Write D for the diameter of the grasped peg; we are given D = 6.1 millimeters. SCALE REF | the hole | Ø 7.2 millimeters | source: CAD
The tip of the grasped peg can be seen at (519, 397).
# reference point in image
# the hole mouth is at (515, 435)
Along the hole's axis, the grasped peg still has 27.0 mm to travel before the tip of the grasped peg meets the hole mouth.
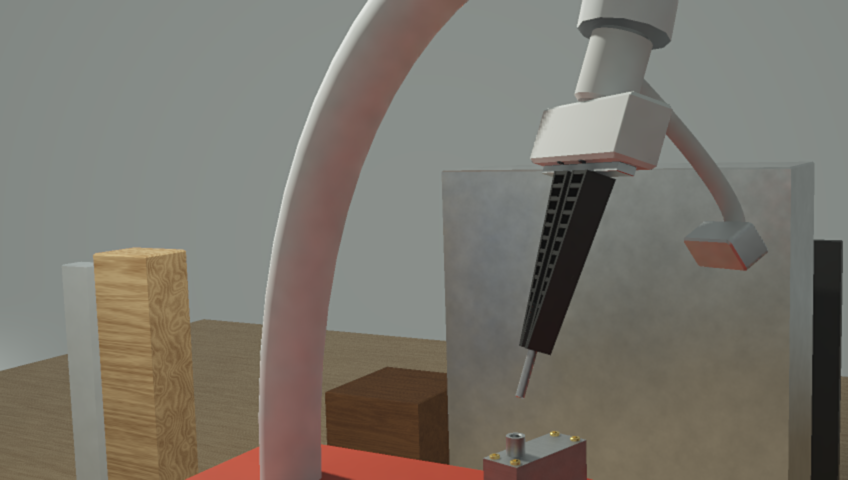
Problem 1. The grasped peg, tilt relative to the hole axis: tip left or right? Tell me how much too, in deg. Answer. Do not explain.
Left, 17 degrees
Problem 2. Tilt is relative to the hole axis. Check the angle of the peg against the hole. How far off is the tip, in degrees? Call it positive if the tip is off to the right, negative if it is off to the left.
-17°
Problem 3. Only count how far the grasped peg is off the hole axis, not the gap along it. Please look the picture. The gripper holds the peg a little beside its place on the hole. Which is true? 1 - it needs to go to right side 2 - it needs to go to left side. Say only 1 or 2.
2
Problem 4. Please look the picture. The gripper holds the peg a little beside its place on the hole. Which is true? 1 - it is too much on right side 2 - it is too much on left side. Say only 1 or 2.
1
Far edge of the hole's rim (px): (515, 433)
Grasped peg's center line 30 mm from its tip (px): (532, 353)
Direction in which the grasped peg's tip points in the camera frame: [-0.27, 0.96, -0.03]
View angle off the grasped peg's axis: 84 degrees
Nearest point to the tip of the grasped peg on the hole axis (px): (514, 395)
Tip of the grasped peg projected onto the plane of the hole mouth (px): (520, 437)
